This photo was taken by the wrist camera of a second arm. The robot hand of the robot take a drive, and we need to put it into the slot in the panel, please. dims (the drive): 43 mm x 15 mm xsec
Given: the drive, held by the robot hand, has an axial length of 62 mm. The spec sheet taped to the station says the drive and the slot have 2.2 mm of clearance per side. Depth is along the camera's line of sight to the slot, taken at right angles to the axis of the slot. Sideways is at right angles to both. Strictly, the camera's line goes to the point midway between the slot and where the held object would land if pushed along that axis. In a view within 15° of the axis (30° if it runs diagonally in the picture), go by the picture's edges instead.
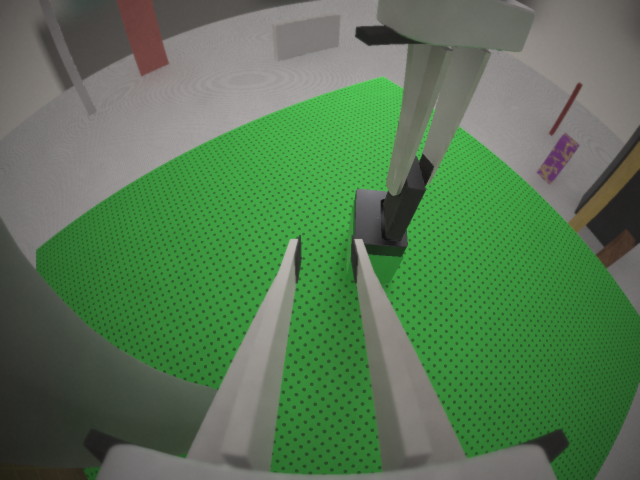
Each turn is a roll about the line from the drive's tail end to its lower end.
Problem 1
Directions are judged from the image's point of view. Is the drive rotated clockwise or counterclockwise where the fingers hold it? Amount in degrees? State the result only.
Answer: clockwise, 28 degrees
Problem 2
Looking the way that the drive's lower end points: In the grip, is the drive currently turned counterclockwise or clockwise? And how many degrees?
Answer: clockwise, 28 degrees
